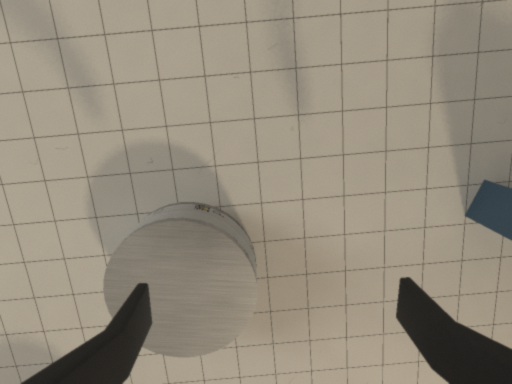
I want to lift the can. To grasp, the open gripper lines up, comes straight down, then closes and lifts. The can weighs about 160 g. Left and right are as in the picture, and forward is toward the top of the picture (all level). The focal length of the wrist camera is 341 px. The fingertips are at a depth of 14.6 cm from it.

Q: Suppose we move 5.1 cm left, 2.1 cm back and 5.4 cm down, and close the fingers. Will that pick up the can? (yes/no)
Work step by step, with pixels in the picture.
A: Open fingertips: (91, 284) and (270, 280)
Their height above the table: 2.1 cm
Way in: clear.
The fingers overlap it by 1.4 cm from their tips.
Width at the pads: 8.4 cm
Once gripped, the pads press on it head-on.
Weight: about 160 g
Center of mass: (186, 277), 0.1 cm horizontally from the middle of where it's gripped
The pads can hold that.
Answer: yes
